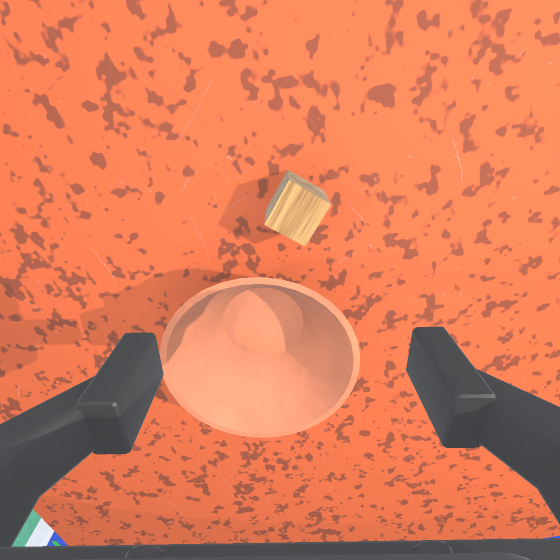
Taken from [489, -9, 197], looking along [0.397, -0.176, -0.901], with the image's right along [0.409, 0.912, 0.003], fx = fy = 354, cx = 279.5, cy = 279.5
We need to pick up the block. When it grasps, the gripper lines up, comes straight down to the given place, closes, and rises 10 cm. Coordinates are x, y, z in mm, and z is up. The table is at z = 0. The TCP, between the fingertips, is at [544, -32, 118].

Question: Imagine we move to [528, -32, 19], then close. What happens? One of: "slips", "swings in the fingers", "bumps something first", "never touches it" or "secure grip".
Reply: secure grip

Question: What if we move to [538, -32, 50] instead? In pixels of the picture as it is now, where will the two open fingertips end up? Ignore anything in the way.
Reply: [199, 248] and [354, 245]

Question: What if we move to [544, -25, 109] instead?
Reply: [192, 327] and [422, 322]
